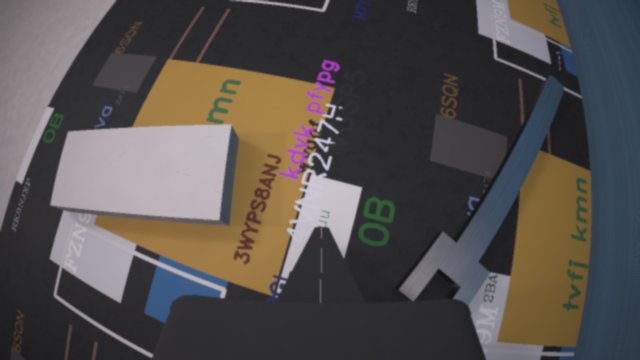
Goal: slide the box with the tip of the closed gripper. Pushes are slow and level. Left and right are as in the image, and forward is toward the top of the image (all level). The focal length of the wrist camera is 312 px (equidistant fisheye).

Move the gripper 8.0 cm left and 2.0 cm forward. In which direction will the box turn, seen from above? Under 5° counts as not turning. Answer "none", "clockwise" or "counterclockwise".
none
